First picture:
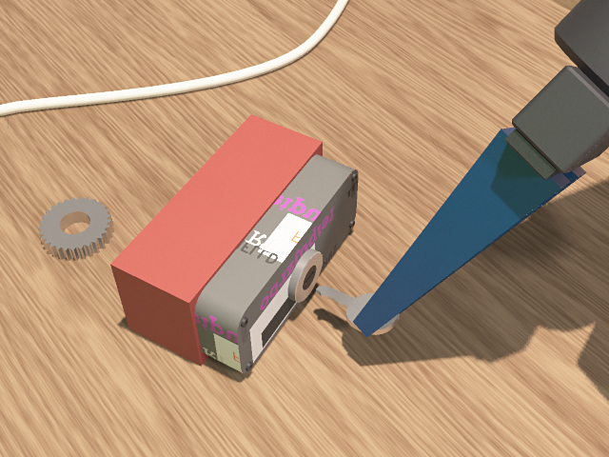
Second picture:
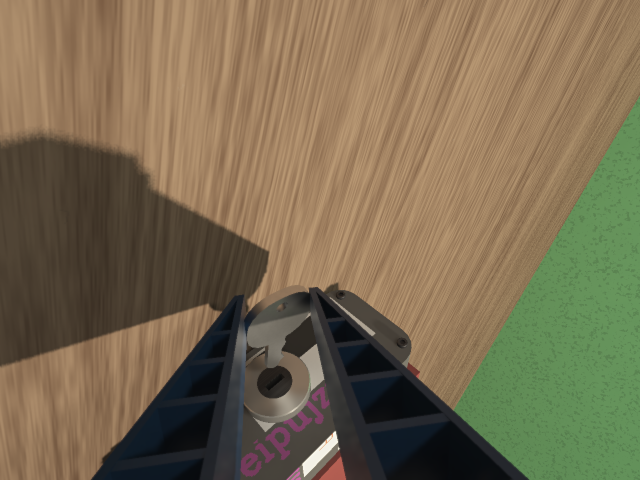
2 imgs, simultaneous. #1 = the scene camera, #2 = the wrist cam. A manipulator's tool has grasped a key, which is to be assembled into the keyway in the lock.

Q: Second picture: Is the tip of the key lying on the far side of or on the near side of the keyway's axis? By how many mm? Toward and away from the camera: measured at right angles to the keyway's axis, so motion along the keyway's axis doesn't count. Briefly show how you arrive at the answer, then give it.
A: The second picture: tip at [273, 364], keyway at [274, 381]
The first picture: tip at [317, 289], keyway at [309, 277]
Let g be the gap along the axis, d the offset away from the second picture's camera, and s the offset to the right in the second picture
s ≈ 0.8 mm
In the second picture it looks 5.8 mm out along the axis: 0.48 g + 0.88 d = 5.8
In the first picture it looks 5.6 mm out along the axis: 0.95 g + 0.14 d - 0.28 s = 5.6
Solving: g = 5.6 mm, d = 3.5 mm
Final answer: far side, 3.5 mm
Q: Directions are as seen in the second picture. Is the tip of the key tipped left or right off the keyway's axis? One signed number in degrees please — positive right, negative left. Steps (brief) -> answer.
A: Tip at [273, 364]
30 mm back along its center line: [278, 318]
If it were straight, that would be at [264, 314]
The difference has a component of 12.5 px right
At about 3.23 px/mm, that's 12.5 / 3.23 = 3.9 mm
Its rear end leans asin(3.9 / 30) = 7° that way, so its tip points left
Final answer: -7
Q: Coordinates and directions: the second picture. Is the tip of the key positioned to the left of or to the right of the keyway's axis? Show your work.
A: Tip at [273, 364], keyway at [274, 381]
Gap along the axis ≈ 5.6 mm
Pushed straight in, it lands at [275, 372]
Its miss has a component of 2.1 px right
Scale that way ≈ 2.74 px/mm
Offset = 2.1 / 2.74 = 0.8 mm
Final answer: right
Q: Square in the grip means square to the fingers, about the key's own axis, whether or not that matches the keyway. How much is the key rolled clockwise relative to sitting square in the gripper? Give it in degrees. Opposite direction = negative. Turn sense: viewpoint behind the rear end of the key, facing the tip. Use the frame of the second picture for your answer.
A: -27
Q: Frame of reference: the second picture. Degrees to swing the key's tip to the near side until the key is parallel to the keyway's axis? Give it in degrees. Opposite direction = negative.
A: 5
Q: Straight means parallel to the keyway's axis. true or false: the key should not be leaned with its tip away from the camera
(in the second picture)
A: true
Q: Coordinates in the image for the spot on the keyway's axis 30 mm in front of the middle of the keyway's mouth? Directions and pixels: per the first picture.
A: [365, 302]
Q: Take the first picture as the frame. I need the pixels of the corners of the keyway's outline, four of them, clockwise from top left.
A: [313, 270], [313, 273], [305, 284], [305, 281]
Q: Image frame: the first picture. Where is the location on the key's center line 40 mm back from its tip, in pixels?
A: [390, 321]
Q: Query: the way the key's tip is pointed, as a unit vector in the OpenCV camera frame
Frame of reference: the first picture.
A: [-0.82, -0.32, 0.48]
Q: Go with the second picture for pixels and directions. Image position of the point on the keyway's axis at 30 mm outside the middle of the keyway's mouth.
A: [265, 334]
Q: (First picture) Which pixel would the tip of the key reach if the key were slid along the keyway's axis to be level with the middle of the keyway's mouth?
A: [307, 284]
